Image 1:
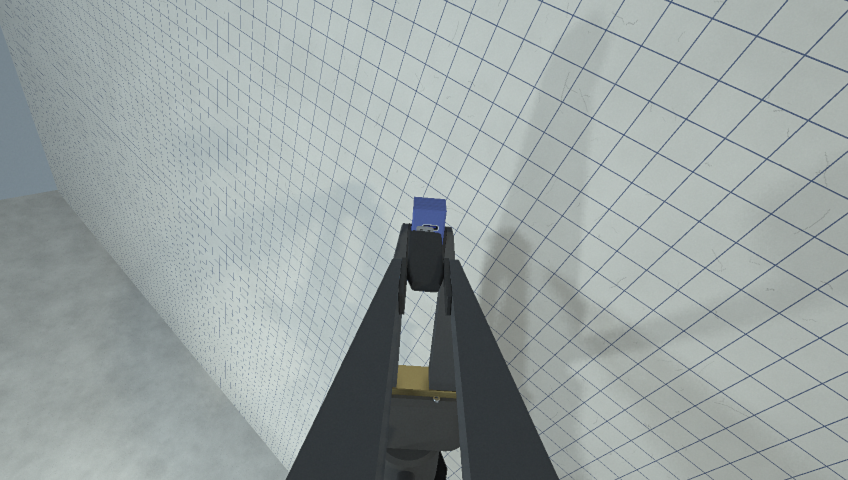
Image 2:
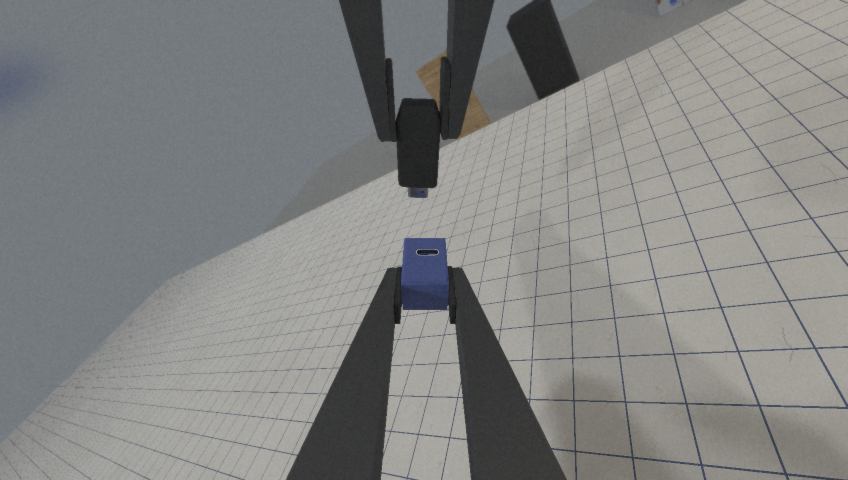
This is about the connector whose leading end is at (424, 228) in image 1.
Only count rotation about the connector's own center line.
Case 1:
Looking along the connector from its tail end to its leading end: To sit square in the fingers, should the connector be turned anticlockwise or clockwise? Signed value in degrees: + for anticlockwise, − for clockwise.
7
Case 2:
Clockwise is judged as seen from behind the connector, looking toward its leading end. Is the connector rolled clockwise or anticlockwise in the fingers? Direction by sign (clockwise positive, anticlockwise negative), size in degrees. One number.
7
